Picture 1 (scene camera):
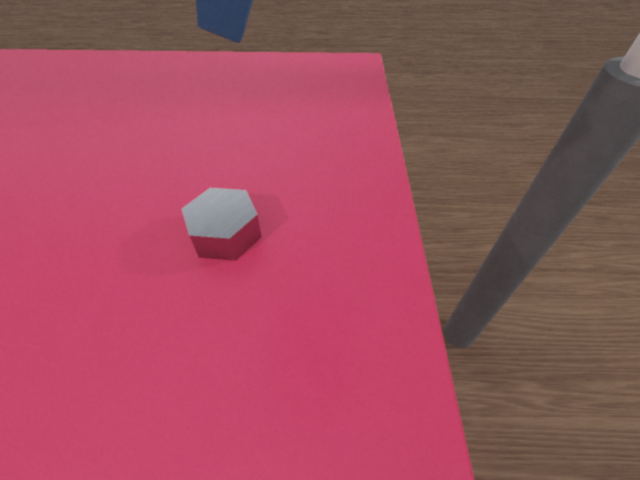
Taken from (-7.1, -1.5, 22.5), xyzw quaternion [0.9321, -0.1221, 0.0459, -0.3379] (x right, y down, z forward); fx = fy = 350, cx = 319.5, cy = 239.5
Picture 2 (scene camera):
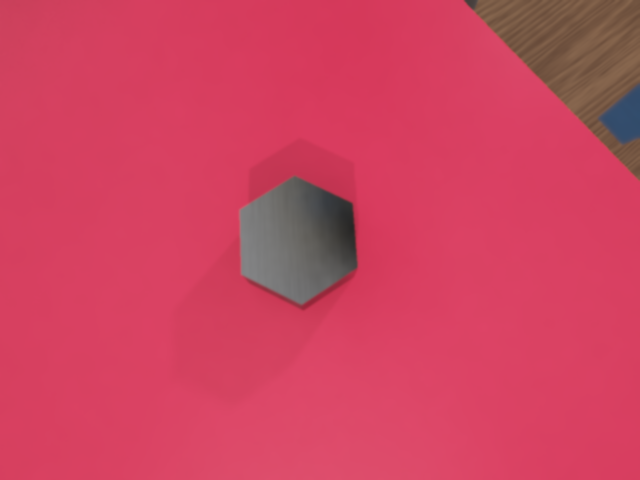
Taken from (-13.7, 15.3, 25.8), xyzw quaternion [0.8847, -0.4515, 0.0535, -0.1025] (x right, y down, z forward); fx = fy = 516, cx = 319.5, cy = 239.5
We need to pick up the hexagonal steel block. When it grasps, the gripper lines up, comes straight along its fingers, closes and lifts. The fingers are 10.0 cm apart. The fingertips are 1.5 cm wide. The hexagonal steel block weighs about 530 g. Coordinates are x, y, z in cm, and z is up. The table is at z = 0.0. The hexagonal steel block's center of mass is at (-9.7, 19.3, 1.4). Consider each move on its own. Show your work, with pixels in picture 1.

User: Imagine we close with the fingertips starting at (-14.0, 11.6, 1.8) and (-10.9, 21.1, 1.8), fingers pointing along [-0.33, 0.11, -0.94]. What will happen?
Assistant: Open fingertips: (166, 314) and (206, 206)
Their height above the table: 1.8 cm
Way in: a finger hits the hexagonal steel block at (215, 199).
Answer: A finger hits the hexagonal steel block on the way in.

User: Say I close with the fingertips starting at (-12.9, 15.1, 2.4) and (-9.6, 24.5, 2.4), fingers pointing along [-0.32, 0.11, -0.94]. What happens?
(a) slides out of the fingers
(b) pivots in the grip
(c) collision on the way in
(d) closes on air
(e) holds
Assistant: Open fingertips: (179, 264) and (216, 173)
Their height above the table: 2.4 cm
Way in: clear.
The fingers overlap it by 0.7 cm from their tips.
Width at the pads: 5.2 cm
Once gripped, the pads press on it head-on.
Weight: about 530 g
Center of mass: (222, 223)
The pads can hold that.
Answer: e

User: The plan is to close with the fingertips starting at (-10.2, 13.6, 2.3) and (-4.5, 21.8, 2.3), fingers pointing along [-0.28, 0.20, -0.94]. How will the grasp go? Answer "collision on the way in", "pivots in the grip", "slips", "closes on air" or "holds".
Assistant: Open fingertips: (220, 273) and (279, 183)
Their height above the table: 2.3 cm
Way in: clear.
The fingers overlap it by 0.5 cm from their tips.
They meet a corner or a slope.
That's too steep for friction to hold.
Answer: slips
